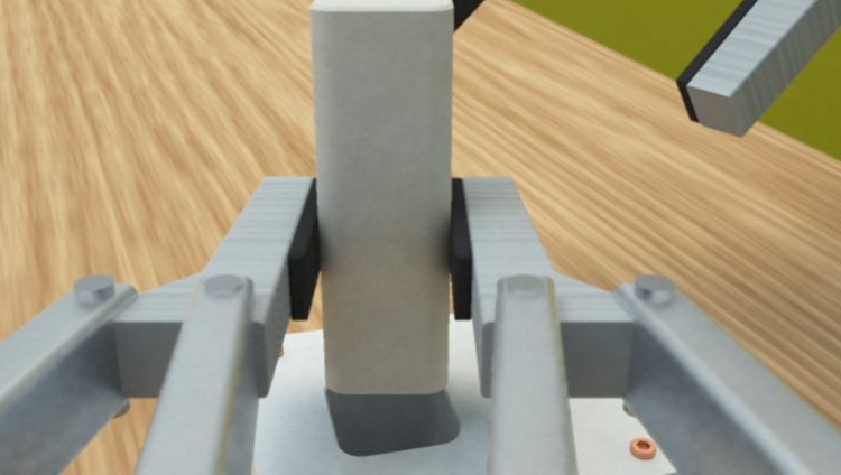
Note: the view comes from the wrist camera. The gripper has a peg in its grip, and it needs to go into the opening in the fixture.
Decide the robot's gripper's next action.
Swing the peg's top 7 degrees towards the camera, pivoting on its bottom. Twist it 14 degrees counterclockwise, as seen from its top. Move the peg 1 mm right and 2 mm towards the camera. Then push it straight in.
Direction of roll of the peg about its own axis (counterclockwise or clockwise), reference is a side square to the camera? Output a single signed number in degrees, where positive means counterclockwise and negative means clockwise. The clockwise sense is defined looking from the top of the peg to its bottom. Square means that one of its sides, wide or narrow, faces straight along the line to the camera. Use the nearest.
-2
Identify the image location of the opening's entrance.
[391, 408]
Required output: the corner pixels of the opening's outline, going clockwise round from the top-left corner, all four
[323, 379], [433, 364], [465, 439], [341, 458]
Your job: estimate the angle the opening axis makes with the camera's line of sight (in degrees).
50 degrees
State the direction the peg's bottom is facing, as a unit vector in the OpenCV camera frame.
[0.00, 0.94, 0.35]
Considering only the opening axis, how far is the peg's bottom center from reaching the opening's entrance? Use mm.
8 mm
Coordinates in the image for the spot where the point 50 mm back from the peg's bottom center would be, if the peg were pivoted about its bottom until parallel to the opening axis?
[388, 83]
